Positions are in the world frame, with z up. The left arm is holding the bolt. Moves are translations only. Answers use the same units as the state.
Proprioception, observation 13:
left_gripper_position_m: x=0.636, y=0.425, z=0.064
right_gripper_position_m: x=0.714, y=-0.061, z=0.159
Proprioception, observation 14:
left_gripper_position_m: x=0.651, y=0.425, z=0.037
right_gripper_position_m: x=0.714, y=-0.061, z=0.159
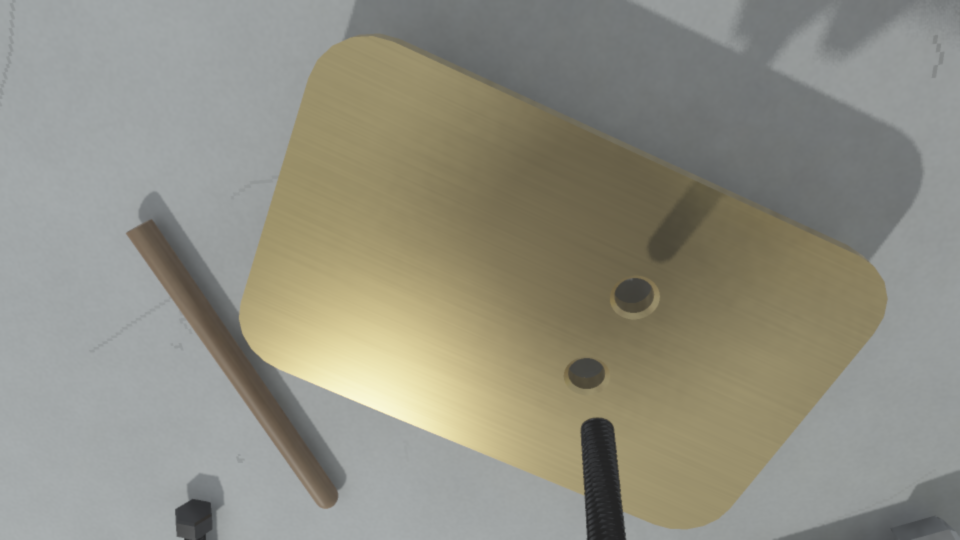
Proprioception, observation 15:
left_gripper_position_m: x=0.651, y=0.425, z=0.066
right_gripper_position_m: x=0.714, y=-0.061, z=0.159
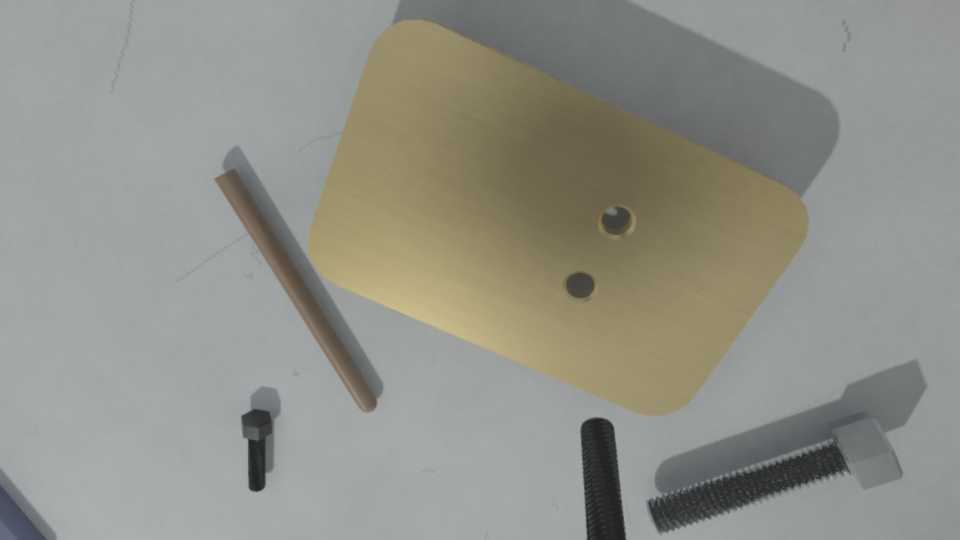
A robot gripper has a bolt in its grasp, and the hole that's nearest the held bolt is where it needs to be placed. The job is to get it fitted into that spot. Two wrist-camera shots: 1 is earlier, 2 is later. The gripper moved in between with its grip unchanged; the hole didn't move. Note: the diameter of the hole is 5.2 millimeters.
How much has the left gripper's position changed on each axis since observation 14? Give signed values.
x=0.000, y=0.000, z=0.029

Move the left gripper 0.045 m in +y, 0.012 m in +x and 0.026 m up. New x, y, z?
x=0.663, y=0.470, z=0.092
